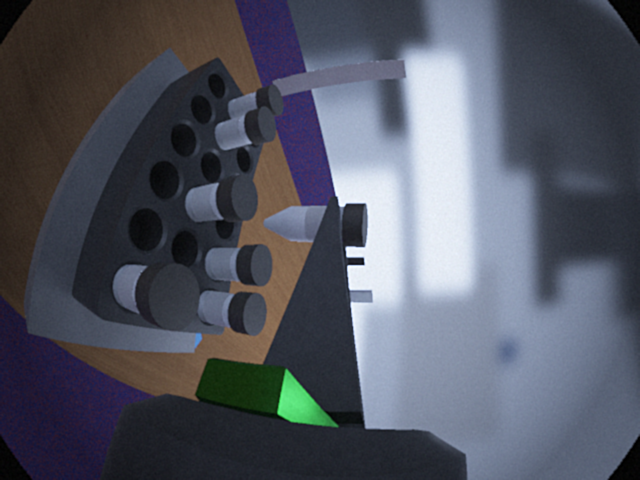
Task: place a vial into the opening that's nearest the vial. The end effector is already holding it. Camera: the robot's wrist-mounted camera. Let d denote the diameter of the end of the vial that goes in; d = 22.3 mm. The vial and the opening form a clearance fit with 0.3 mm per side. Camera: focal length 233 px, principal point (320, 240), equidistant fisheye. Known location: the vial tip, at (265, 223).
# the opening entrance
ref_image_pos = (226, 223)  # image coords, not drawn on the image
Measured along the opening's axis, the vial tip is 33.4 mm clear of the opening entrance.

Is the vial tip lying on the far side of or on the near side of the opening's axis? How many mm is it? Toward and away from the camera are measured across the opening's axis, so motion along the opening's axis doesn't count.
1.1 mm to the far side
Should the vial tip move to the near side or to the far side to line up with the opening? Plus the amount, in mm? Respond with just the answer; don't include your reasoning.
1.1 mm to the near side
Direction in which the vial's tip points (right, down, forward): [-0.95, -0.04, 0.31]
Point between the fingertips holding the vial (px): (339, 222)
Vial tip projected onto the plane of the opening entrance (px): (227, 225)
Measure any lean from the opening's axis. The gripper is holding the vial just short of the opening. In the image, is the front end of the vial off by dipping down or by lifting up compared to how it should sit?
up
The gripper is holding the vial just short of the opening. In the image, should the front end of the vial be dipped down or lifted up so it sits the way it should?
down
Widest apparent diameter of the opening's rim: 30 px
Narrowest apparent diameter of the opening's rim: 19 px
